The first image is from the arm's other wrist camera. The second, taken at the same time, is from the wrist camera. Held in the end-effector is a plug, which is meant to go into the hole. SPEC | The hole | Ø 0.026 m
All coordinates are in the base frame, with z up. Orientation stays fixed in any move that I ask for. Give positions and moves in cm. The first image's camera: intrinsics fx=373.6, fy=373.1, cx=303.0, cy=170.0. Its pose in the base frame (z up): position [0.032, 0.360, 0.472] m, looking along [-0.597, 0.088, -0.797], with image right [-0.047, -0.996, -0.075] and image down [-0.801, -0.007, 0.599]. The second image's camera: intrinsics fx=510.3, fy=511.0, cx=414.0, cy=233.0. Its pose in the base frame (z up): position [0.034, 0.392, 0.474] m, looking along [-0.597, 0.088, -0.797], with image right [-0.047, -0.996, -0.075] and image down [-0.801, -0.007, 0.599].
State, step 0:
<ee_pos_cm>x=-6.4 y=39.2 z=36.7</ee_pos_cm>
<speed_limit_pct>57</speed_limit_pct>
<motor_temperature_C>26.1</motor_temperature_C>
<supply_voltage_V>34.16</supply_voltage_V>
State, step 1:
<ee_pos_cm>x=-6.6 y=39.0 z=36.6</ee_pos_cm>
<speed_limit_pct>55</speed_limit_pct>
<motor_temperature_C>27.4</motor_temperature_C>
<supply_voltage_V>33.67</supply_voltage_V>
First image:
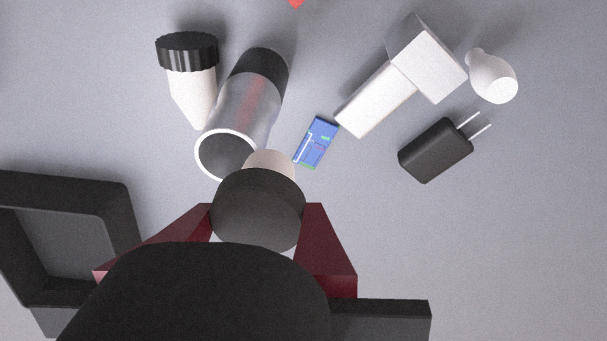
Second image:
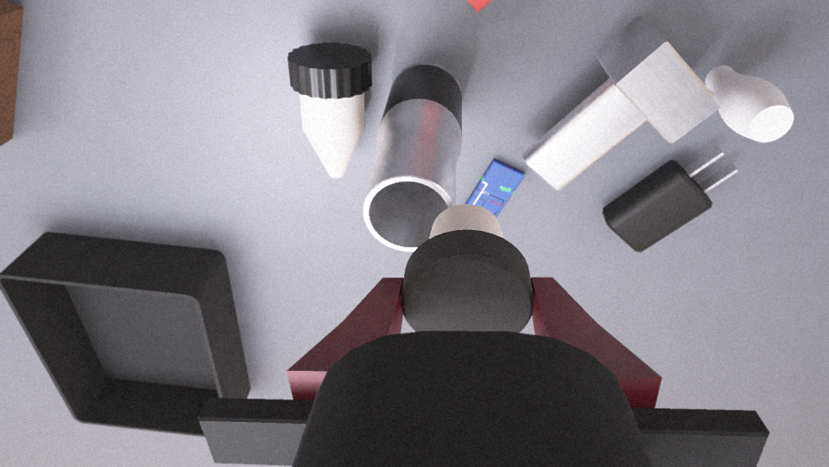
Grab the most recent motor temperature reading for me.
27.4 C
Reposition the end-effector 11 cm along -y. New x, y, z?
x=-6.6 y=28.0 z=36.6
